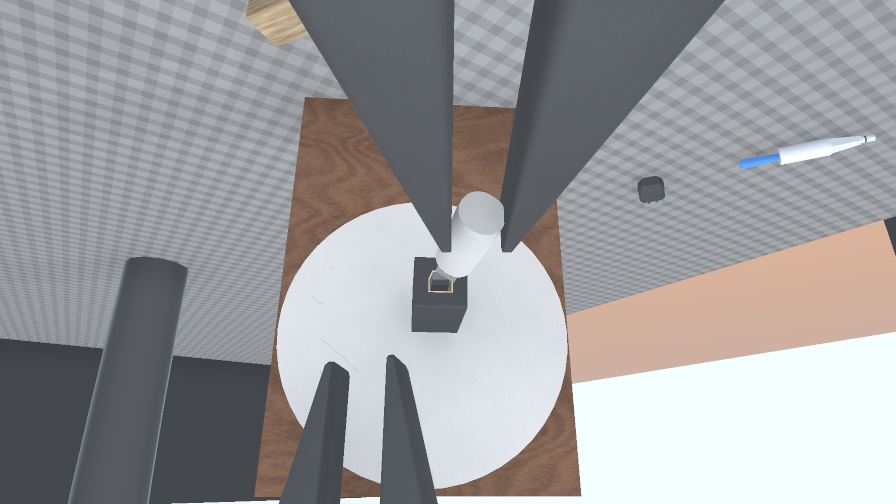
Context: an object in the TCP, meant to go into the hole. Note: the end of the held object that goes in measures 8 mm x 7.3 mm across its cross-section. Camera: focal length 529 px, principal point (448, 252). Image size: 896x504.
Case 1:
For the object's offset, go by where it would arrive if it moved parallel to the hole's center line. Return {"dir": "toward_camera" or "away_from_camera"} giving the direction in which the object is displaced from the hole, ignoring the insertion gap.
{"dir": "away_from_camera"}
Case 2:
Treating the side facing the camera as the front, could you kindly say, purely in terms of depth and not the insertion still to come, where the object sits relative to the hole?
Behind it
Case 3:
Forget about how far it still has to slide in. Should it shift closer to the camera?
Yes
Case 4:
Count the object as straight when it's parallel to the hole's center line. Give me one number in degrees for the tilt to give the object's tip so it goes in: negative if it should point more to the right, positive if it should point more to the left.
-5°
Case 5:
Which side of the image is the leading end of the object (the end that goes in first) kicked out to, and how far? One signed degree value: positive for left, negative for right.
5°
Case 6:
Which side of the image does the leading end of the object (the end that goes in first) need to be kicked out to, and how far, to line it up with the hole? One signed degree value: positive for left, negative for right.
-5°
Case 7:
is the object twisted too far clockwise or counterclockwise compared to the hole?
clockwise
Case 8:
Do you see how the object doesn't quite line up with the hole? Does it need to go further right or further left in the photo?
It needs to go further left.
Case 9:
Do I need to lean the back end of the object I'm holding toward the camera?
No.
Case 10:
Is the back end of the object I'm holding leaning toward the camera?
Yes.
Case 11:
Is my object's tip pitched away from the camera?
Yes.
